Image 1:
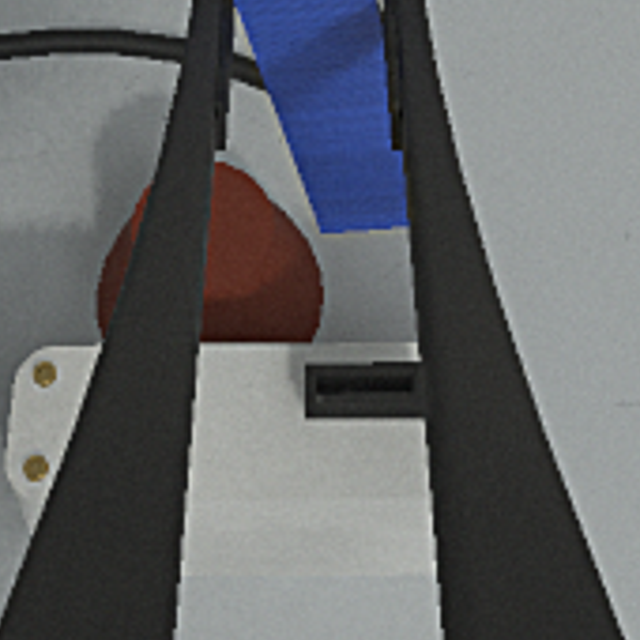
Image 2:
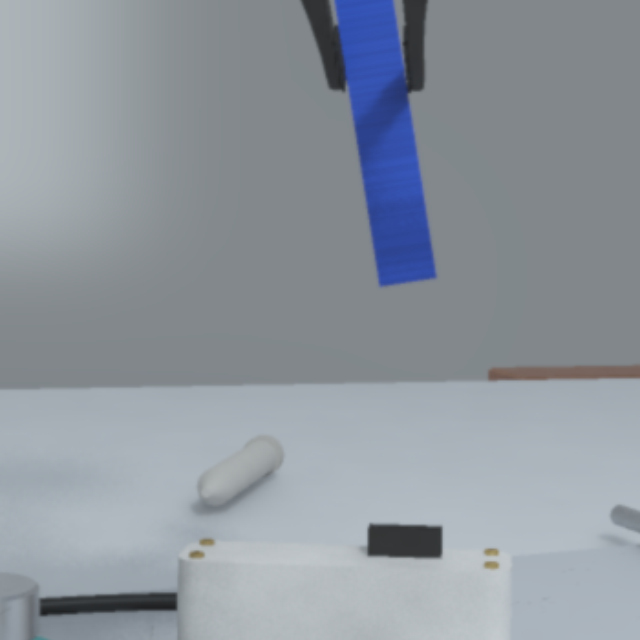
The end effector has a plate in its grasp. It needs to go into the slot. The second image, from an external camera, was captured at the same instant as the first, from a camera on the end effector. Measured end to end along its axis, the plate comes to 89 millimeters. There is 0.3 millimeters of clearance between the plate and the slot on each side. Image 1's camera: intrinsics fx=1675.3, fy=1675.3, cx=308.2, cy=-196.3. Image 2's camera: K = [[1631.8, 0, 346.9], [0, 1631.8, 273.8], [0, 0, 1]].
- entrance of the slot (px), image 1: (364, 382)
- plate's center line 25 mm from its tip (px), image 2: (394, 193)
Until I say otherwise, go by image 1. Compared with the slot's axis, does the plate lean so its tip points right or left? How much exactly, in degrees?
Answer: 9.8° right
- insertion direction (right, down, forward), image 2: [-0.02, 1.00, 0.05]
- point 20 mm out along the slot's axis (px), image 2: (406, 456)
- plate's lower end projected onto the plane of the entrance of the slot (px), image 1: (364, 405)
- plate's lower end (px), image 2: (408, 282)
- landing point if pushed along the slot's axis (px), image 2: (404, 529)
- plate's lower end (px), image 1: (377, 222)
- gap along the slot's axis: 69 mm
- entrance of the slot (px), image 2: (405, 527)
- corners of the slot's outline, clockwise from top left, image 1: (316, 373), (412, 373), (412, 390), (317, 391)
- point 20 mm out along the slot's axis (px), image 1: (367, 335)
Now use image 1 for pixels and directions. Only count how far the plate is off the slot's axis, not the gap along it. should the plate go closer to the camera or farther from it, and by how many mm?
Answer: farther from the camera, 4 mm
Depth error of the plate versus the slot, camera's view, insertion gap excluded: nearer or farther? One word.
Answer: nearer
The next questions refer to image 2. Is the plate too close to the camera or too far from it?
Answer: Too close
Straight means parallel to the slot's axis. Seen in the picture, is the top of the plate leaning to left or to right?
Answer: left
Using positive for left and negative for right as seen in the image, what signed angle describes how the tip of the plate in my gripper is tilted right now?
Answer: -9.9°
